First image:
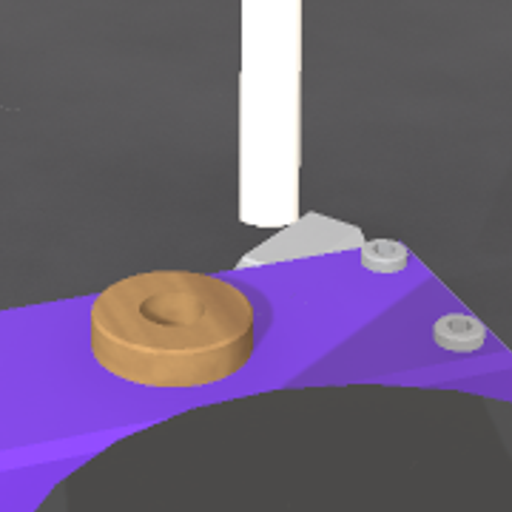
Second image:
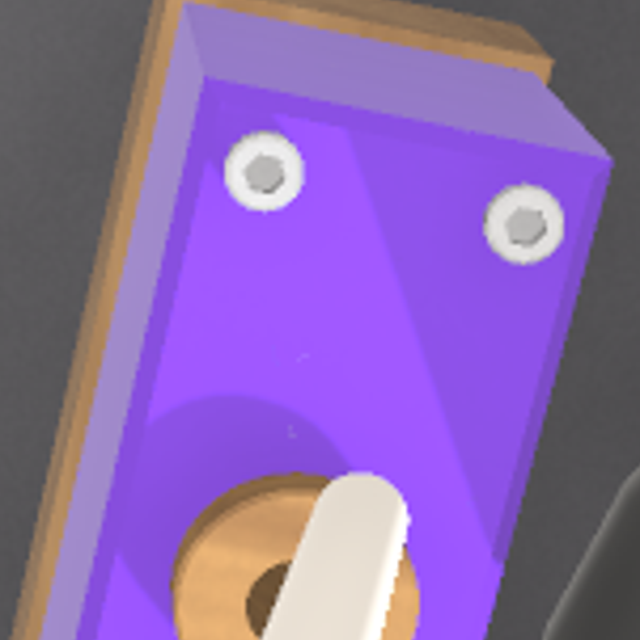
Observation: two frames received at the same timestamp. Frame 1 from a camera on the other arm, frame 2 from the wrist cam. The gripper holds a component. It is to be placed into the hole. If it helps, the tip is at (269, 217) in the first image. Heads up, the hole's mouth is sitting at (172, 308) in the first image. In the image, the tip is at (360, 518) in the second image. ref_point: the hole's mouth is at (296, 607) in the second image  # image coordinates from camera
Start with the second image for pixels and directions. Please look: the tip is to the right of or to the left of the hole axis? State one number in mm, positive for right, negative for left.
6.0
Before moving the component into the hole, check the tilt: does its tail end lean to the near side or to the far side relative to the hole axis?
near side
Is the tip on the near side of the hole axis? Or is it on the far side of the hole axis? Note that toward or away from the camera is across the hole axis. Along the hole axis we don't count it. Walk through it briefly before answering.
The second image: tip at (360, 518), hole at (296, 607)
The first image: tip at (269, 217), hole at (172, 308)
Let g be the gap along the axis, d the offset away from the second image's camera, and s the offset to the right in the second image
s ≈ 6.0 mm
In the second image it looks -5.1 mm out along the axis: 0.35 g + 0.93 d - 0.04 s = -5.1
In the first image it looks 10.0 mm out along the axis: 0.86 g - 0.37 d - 0.34 s = 10.0
Solving: g = 10.1 mm, d = -9.0 mm
=> near side
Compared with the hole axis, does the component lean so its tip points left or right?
right
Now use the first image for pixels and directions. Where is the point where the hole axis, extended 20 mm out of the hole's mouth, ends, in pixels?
(174, 145)
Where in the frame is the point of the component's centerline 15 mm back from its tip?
(270, 83)
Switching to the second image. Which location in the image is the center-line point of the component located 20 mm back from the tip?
(337, 589)
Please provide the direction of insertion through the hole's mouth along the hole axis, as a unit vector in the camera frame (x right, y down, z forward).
[0.04, -0.27, 0.96]
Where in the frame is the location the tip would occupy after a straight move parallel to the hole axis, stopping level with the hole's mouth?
(347, 474)
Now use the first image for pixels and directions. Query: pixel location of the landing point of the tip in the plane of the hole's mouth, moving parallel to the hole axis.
(266, 297)
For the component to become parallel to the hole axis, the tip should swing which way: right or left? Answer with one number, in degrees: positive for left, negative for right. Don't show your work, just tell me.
1
